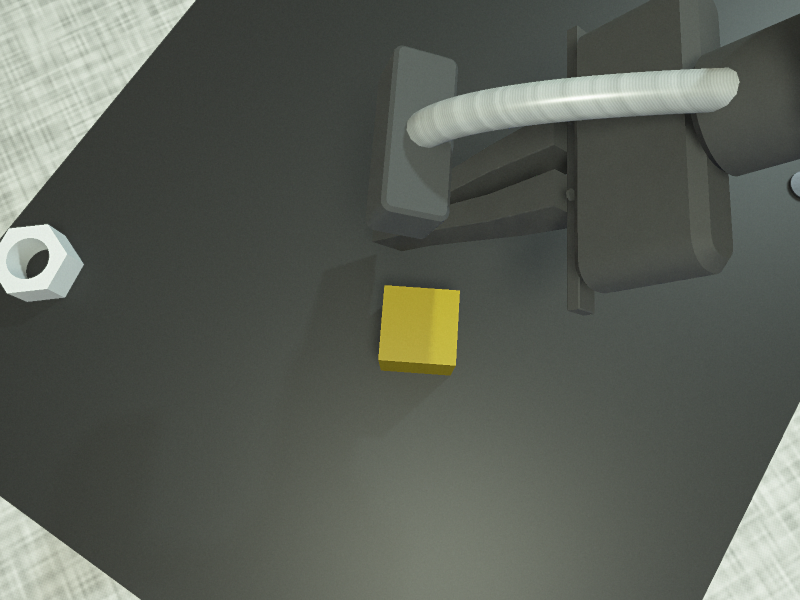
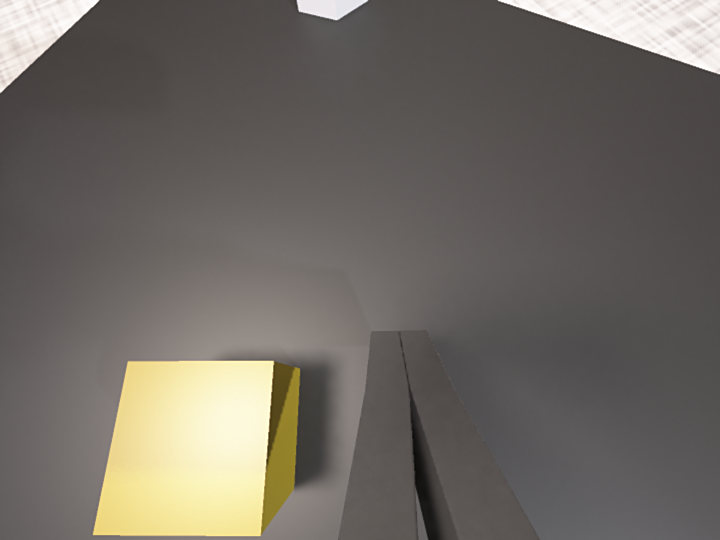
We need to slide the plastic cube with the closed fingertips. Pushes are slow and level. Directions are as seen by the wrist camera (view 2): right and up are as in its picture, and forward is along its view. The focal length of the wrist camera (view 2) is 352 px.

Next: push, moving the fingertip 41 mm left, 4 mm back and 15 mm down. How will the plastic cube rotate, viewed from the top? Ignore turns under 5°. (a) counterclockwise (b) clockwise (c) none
c
